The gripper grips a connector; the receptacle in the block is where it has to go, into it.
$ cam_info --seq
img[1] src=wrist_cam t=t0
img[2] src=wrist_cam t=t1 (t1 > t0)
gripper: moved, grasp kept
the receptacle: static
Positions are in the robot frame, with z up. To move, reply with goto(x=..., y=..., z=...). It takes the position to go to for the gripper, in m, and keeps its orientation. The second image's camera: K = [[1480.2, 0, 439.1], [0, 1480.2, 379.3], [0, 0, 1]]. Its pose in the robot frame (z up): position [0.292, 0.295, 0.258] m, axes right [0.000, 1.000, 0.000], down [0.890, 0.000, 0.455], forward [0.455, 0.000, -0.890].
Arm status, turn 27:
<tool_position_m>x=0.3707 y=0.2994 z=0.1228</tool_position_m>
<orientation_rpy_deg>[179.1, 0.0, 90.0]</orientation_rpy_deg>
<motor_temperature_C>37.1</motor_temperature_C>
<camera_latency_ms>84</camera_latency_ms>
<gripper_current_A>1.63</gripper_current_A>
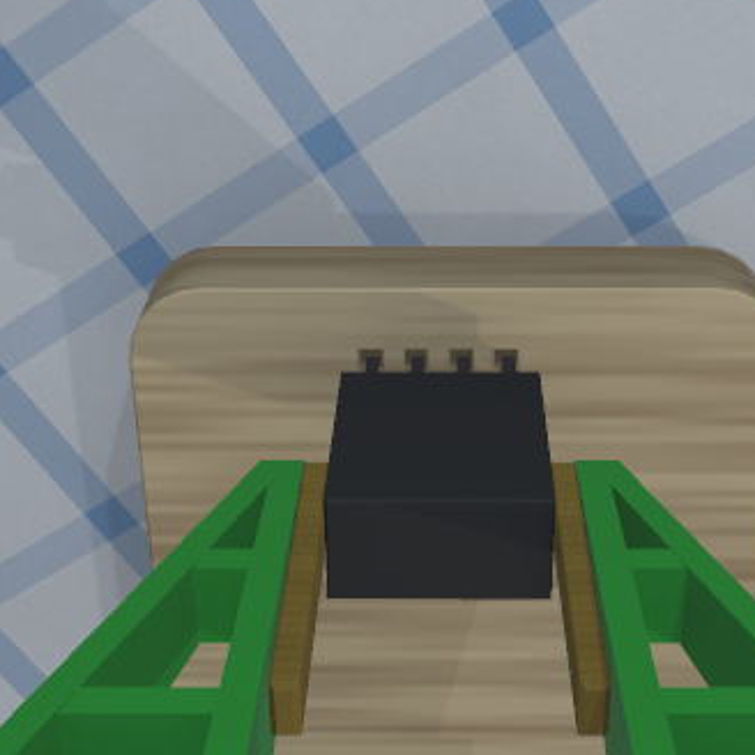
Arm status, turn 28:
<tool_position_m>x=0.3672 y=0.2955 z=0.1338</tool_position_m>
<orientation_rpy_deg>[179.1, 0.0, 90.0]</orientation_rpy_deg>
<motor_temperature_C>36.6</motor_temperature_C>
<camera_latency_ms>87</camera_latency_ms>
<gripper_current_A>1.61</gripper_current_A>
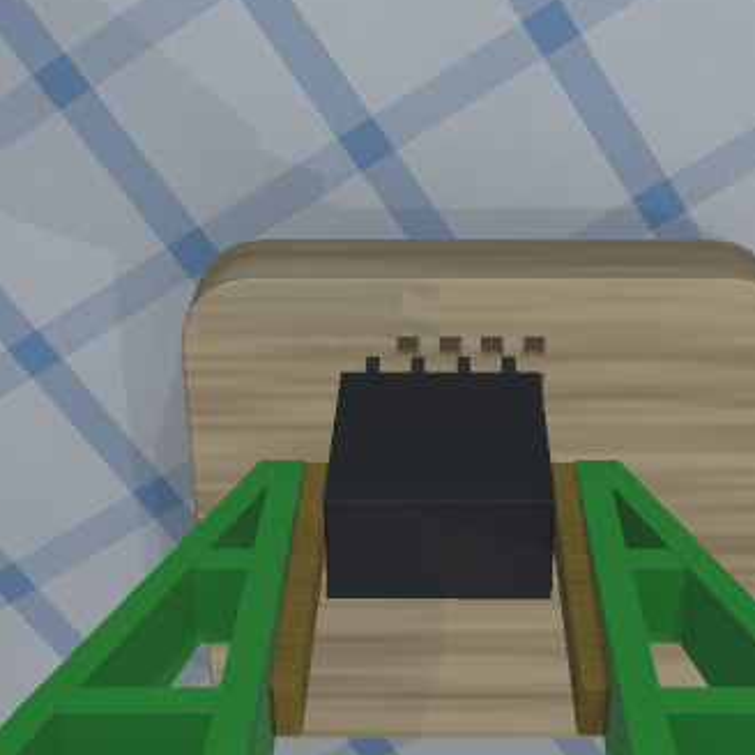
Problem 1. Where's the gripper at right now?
x=0.3672 y=0.2955 z=0.1338
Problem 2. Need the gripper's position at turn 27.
x=0.3707 y=0.2994 z=0.1228
